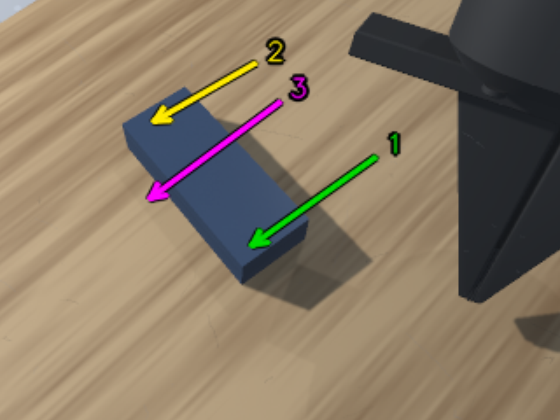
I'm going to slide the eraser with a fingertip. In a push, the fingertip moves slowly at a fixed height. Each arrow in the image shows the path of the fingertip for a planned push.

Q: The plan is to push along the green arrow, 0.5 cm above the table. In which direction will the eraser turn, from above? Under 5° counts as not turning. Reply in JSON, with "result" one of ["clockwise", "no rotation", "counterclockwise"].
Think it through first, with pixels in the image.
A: The push goes from (375, 157) to (252, 244).
In the image, it goes mostly left.
The center of mass is at (211, 180).
The push's line passes below the center of mass.
Pushing left, below the center of mass, turns it clockwise.
Answer: {"result": "clockwise"}
